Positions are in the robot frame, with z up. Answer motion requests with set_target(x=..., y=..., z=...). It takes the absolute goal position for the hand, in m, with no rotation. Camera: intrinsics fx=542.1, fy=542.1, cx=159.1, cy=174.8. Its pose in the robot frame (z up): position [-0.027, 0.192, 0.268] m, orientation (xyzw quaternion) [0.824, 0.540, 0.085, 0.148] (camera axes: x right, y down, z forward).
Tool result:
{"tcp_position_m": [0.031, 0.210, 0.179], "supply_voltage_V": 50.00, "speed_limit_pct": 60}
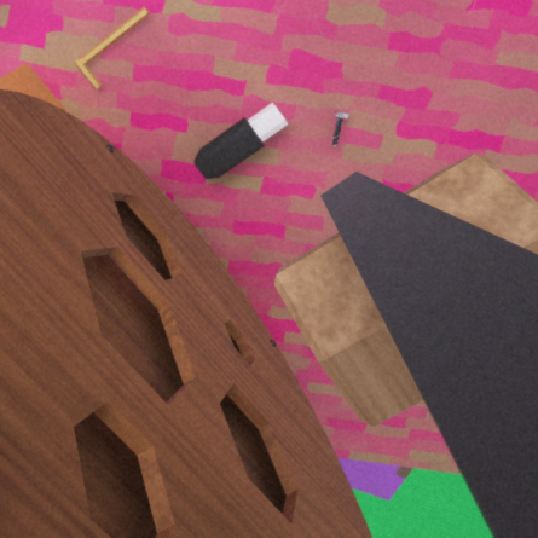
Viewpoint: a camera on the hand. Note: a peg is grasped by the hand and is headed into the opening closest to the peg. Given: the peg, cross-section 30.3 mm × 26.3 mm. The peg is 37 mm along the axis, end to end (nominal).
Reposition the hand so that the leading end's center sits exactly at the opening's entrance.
set_target(x=0.048, y=0.167, z=0.177)
